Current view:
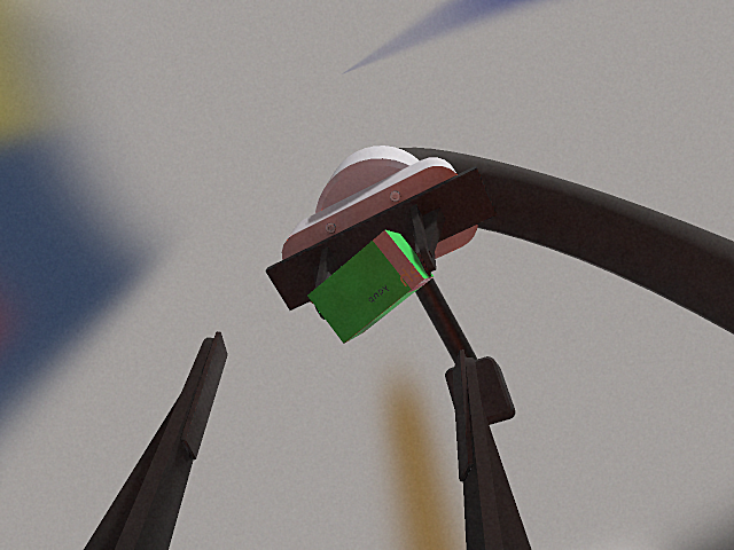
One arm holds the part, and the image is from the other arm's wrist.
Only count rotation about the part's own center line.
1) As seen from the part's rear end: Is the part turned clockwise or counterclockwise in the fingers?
Clockwise

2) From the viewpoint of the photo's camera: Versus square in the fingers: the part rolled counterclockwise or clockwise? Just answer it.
Counterclockwise

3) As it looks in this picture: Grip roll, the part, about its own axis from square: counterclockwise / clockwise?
Counterclockwise
